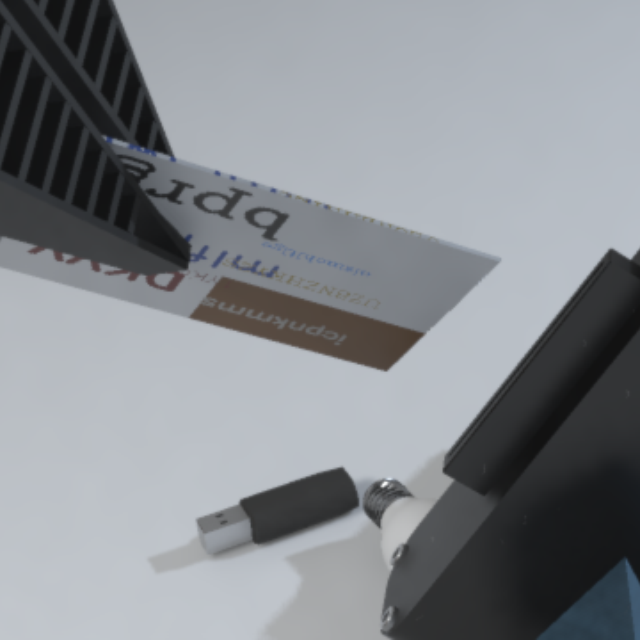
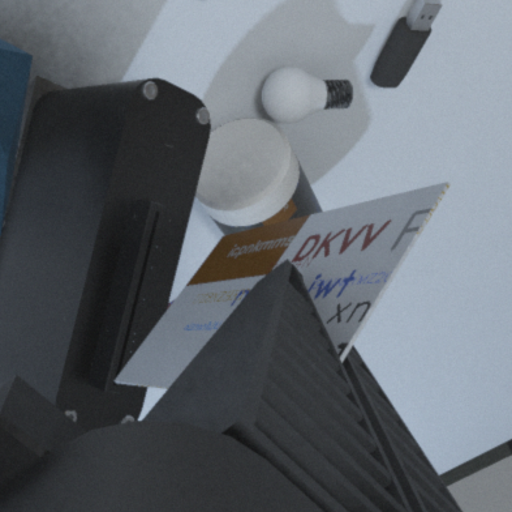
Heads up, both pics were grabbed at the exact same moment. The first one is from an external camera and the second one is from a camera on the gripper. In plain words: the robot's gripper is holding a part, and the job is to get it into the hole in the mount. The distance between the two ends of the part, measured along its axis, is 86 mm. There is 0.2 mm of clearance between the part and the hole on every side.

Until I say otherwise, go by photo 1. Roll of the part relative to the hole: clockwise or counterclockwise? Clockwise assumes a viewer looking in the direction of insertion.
clockwise
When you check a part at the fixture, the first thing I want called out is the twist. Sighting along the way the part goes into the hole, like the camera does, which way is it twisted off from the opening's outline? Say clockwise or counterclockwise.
clockwise
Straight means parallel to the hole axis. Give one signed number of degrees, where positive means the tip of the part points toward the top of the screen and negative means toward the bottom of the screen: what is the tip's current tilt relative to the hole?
14
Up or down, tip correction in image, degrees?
Down 14°
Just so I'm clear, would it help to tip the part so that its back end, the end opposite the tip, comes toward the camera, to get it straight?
No
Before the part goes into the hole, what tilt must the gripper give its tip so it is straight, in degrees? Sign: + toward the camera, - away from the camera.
+7°
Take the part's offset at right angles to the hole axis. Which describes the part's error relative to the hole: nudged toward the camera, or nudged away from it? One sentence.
It's nudged toward the camera.
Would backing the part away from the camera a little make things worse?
No
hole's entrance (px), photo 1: (524, 361)
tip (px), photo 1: (441, 317)
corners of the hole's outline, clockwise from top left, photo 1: (600, 264), (600, 267), (451, 454), (451, 451)
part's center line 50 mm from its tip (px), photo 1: (195, 246)
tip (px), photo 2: (171, 306)
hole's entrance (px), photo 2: (136, 298)
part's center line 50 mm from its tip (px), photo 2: (273, 296)
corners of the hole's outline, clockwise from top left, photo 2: (155, 213), (159, 214), (117, 382), (113, 382)
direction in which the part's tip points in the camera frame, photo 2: [-0.51, 0.05, 0.86]
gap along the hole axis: 19 mm
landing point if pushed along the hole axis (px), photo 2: (133, 296)
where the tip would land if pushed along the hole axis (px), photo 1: (523, 365)
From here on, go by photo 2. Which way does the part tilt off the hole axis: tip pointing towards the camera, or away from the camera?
away
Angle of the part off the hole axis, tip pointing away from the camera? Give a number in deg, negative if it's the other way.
12
